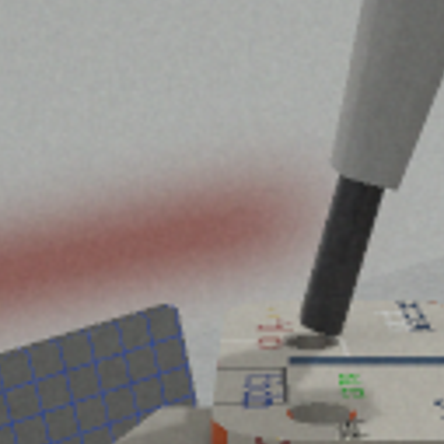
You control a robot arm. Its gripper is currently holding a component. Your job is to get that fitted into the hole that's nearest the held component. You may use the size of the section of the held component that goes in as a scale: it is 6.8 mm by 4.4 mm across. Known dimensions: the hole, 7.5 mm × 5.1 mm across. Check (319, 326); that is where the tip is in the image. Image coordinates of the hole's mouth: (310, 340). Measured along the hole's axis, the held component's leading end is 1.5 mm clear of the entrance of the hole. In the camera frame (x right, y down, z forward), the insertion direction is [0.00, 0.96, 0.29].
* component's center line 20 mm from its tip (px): (374, 137)
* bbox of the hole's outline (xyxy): [285, 332, 335, 348]
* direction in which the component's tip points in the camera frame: [-0.26, 0.92, 0.30]
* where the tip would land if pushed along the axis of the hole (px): (319, 340)
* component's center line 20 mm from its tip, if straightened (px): (322, 129)
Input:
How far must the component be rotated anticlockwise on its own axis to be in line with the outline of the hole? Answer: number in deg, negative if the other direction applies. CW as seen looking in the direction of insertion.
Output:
-4
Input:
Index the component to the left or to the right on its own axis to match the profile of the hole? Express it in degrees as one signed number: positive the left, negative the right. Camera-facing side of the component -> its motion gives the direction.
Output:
4
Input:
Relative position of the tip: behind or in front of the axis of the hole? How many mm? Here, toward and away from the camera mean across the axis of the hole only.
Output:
0 mm
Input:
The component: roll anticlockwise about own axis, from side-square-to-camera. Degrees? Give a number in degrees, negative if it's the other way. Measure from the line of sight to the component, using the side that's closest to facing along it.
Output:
10
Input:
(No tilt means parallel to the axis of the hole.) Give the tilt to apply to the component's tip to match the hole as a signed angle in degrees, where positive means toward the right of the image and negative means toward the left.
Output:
+15°
